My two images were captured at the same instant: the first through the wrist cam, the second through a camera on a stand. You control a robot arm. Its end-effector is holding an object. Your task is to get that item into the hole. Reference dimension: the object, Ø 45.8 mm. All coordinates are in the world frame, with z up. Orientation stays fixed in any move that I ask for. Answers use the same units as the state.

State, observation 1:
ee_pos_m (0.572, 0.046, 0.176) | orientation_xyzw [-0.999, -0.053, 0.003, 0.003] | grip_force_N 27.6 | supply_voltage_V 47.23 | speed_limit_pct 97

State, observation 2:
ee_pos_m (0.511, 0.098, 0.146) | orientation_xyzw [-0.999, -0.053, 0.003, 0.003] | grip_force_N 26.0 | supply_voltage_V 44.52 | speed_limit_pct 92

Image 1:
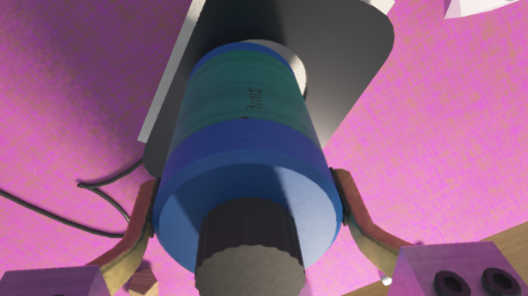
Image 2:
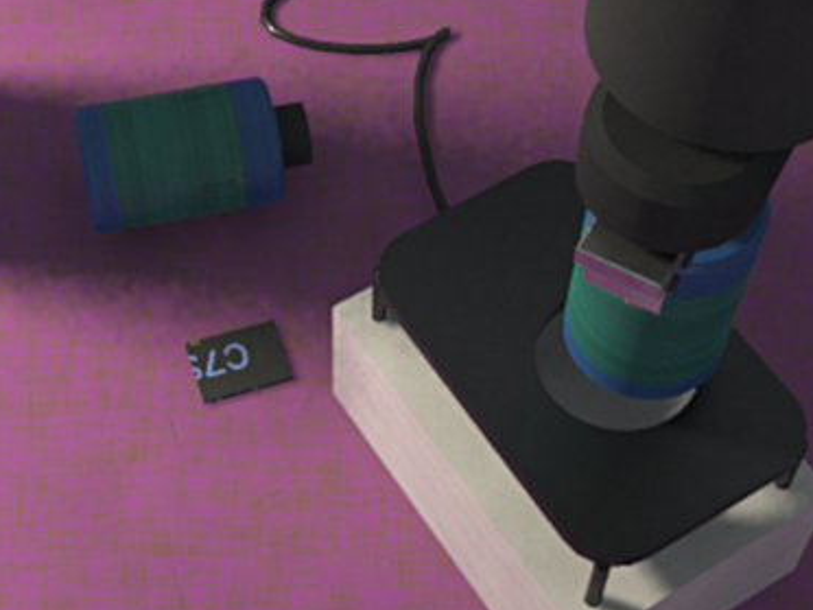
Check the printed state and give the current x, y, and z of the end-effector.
(0.511, 0.098, 0.146)

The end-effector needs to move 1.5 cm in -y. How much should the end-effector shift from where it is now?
(0.000, -0.015, 0.000)
